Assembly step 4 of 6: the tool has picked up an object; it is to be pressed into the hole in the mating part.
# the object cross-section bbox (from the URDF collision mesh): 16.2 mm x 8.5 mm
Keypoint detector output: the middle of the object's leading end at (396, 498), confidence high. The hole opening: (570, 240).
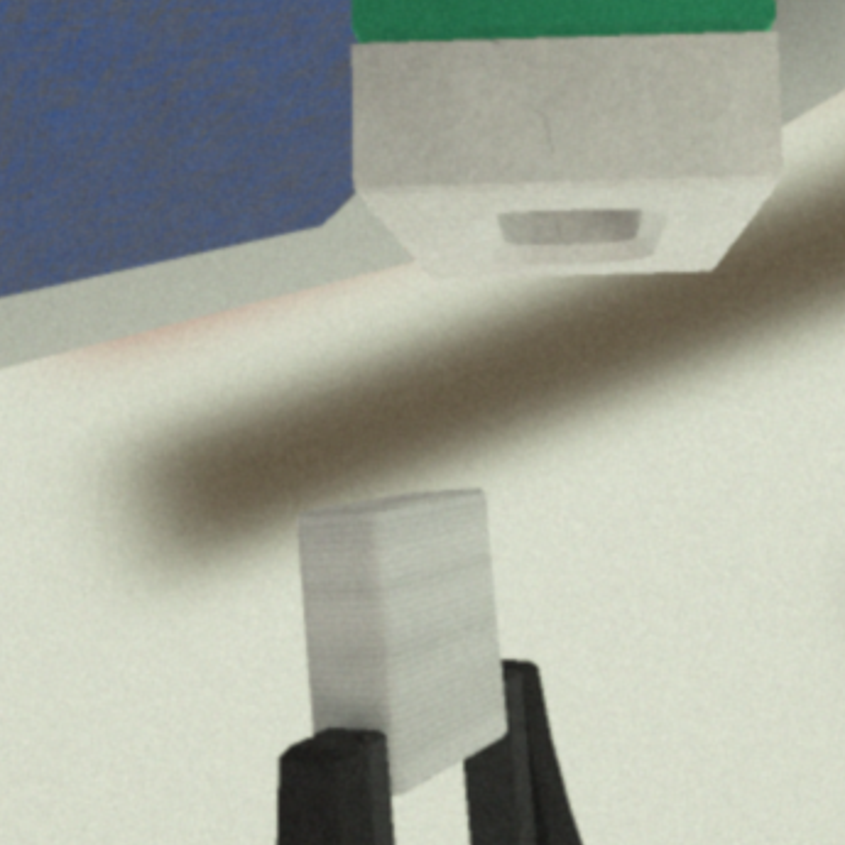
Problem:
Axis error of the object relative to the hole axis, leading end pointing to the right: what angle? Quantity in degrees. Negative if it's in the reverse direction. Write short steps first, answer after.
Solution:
Leading end at (396, 498)
20 mm back along its center line: (416, 749)
If it were straight, that would be at (399, 752)
The difference has a component of 16.8 px to the right
At about 12.66 px/mm, that's 16.8 / 12.66 = 1.3 mm
Its back end leans asin(1.3 / 20) = 4° that way, so its leading end points to the left
Answer: -4
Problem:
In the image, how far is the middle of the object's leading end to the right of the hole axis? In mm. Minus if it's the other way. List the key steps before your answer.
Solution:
Leading end at (396, 498), hole at (570, 240)
Gap along the axis ≈ 20.3 mm
Pushed straight in, it lands at (392, 251)
Its miss has a component of 178.0 px to the left
Scale that way ≈ 12.28 px/mm
Offset = 178.0 / 12.28 = 14.5 mm
Answer: -14.5
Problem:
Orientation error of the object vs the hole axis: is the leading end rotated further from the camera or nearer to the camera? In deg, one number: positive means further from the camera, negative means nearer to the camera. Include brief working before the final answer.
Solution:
Leading end at (396, 498)
20 mm back along its center line: (416, 749)
If it were straight, that would be at (399, 752)
The difference has a component of 1.1 px further from the camera
At about 3.5 px/mm, that's 1.1 / 3.5 = 0.3 mm
Its back end leans asin(0.3 / 20) = 1° that way, so its leading end points nearer to the camera
Answer: -1
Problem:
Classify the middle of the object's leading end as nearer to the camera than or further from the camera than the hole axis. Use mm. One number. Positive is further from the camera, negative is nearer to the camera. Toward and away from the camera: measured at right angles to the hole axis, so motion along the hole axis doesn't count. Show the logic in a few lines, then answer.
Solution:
Leading end at (396, 498), hole at (570, 240)
Gap along the axis ≈ 20.3 mm
Pushed straight in, it lands at (392, 251)
Its miss has a component of 9.0 px further from the camera
Scale that way ≈ 2.3 px/mm
Offset = 9.0 / 2.3 = 3.9 mm
Answer: 3.9
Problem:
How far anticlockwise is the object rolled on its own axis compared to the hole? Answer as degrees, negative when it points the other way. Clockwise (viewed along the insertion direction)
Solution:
27
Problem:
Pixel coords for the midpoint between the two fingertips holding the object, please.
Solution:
(423, 697)
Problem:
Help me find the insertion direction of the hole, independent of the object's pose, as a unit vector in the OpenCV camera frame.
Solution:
[-0.03, -1.00, 0.09]
